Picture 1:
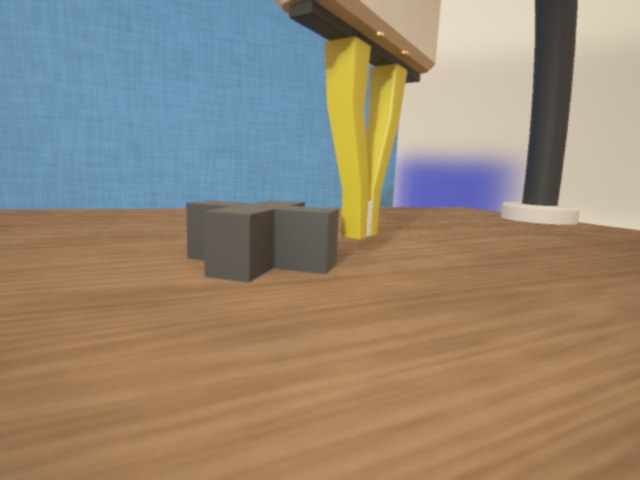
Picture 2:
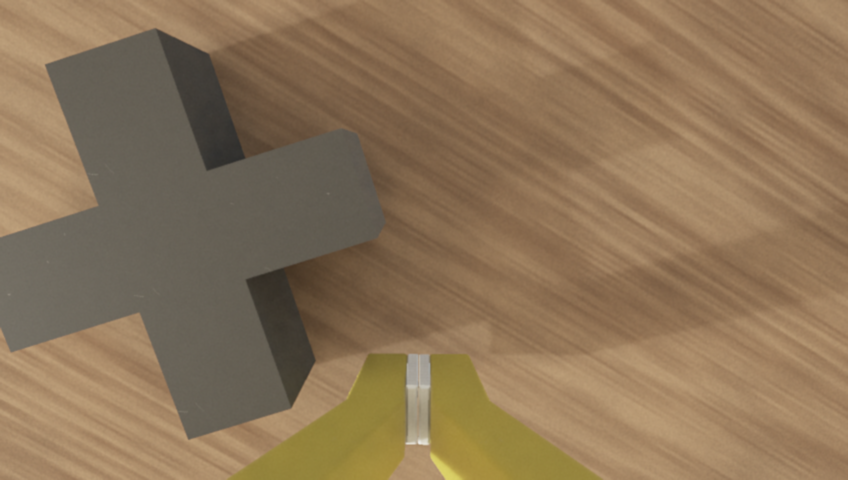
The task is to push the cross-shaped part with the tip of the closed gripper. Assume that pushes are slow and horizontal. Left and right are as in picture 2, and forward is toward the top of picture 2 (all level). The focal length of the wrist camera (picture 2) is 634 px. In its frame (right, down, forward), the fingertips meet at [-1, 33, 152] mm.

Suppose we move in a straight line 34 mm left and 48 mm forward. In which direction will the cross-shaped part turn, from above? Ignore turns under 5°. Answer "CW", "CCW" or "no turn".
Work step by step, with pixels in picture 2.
The push goes from [418, 379] to [268, 175].
In picture 2, it goes mostly up.
The center of mass is at [199, 233].
The push's line passes right of the center of mass.
Pushing up, right of the center of mass, turns it counterclockwise.
Answer: CCW

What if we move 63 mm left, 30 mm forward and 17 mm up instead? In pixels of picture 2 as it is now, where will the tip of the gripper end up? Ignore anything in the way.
[112, 267]
